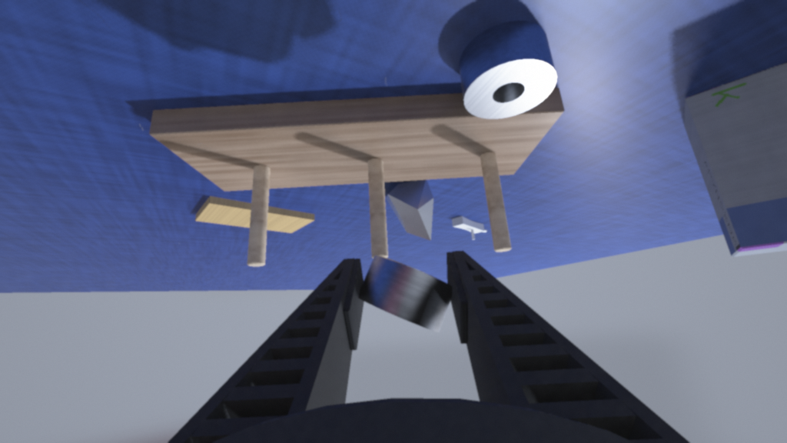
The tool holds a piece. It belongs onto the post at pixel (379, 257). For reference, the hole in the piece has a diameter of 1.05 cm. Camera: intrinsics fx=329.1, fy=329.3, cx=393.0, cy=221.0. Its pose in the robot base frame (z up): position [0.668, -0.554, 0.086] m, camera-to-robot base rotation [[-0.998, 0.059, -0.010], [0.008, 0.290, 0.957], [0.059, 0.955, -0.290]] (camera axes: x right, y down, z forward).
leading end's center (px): (413, 272)
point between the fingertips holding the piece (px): (404, 272)
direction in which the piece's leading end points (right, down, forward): [0.38, -0.90, 0.20]
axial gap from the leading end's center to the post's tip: 12 mm
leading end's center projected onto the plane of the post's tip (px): (411, 239)
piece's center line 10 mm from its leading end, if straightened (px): (416, 301)
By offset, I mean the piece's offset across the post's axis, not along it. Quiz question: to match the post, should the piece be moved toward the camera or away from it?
Away from it
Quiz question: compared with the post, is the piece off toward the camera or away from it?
Toward it
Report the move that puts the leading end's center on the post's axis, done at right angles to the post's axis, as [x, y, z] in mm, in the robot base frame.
[12.6, 30.5, 0.0]
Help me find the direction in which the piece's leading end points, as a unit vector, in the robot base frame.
[-0.44, -0.07, -0.90]
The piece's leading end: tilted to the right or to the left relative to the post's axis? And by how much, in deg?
right, 26°
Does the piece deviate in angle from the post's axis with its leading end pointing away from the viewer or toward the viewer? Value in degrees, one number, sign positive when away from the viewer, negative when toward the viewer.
-4
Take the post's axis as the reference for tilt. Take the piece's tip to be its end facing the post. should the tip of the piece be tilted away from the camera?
yes
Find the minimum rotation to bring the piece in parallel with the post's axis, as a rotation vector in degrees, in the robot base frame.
[4, -26, 0]
